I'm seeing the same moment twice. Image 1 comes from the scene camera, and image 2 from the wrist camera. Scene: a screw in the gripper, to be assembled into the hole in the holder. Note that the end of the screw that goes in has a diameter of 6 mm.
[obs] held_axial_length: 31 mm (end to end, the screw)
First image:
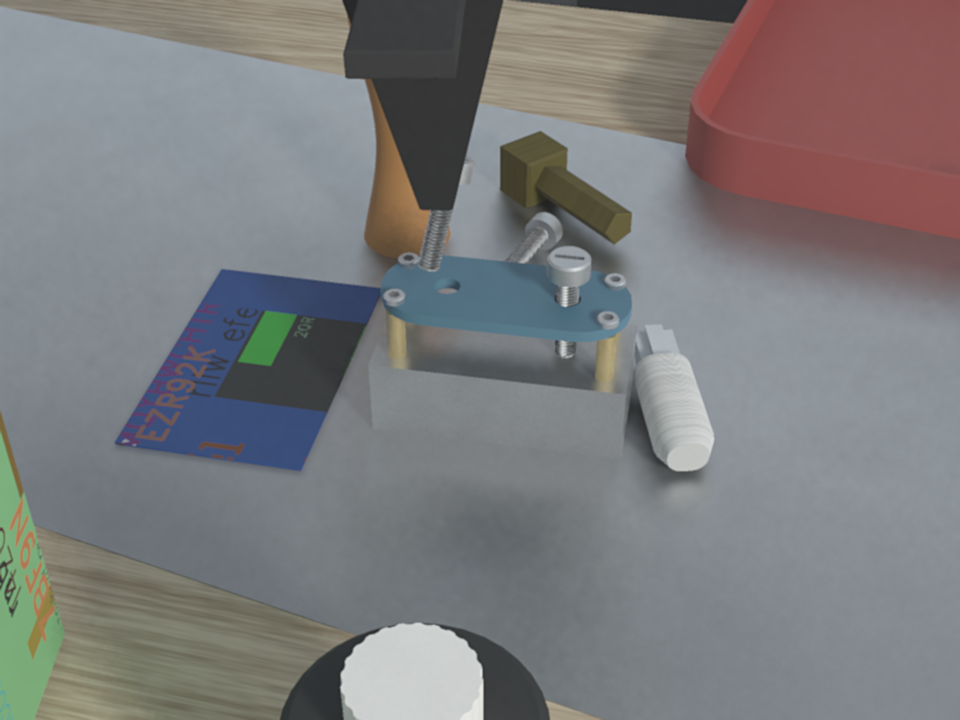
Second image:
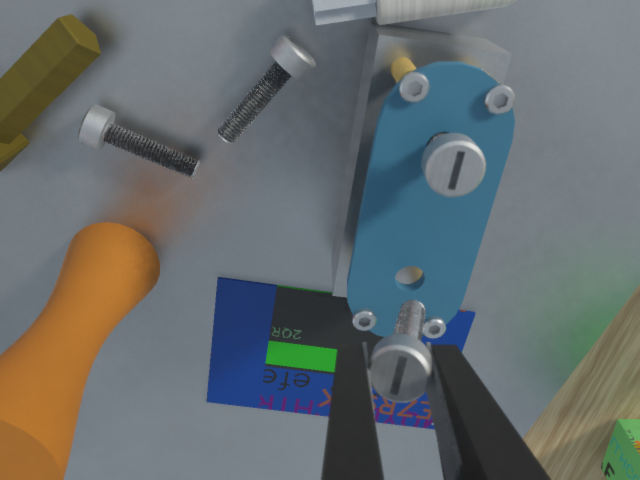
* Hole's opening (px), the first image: (447, 286)
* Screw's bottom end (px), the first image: (428, 267)
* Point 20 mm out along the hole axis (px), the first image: (445, 223)
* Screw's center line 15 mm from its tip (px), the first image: (440, 215)
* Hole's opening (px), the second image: (409, 278)
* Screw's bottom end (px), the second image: (412, 311)
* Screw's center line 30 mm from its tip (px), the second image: (399, 372)
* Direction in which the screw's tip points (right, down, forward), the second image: [0.24, -0.25, 0.94]
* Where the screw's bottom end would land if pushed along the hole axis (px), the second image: (409, 296)
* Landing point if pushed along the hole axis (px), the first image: (428, 286)
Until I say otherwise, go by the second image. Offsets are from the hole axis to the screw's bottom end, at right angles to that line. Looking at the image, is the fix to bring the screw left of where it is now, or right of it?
The fix is to bring it right.
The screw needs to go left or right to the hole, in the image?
Right
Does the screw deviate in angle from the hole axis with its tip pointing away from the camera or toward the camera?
Away
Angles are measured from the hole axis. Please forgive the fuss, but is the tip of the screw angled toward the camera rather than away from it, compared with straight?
No
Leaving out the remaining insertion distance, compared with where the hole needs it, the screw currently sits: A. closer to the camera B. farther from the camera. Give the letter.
B
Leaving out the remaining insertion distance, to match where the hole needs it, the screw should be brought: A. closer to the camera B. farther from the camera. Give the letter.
A
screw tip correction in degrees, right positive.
-10
